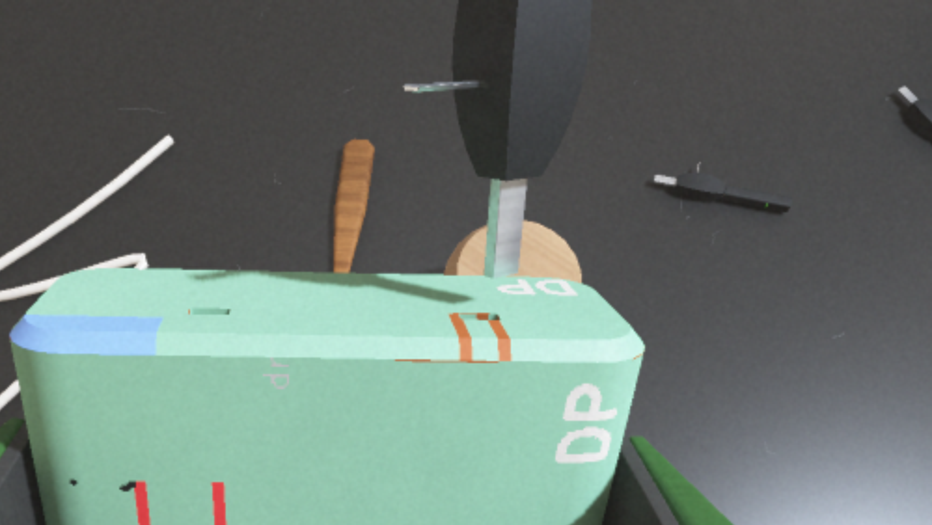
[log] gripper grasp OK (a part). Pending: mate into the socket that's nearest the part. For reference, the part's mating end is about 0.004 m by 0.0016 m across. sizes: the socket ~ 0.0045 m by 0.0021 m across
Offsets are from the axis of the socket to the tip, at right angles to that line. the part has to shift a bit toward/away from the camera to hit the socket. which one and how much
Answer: toward, 3.7 mm
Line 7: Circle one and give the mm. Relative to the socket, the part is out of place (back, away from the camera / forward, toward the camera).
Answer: Back, away from the camera, 3.7 mm
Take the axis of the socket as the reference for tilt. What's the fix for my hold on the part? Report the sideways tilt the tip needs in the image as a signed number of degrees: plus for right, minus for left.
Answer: -3°
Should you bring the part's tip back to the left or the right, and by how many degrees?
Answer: The left, 3°
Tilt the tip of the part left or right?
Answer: Left
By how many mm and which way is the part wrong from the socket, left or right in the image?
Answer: 1.8 mm right
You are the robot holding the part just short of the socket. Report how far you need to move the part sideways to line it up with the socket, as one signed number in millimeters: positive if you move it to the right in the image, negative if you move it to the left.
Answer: -1.8 mm
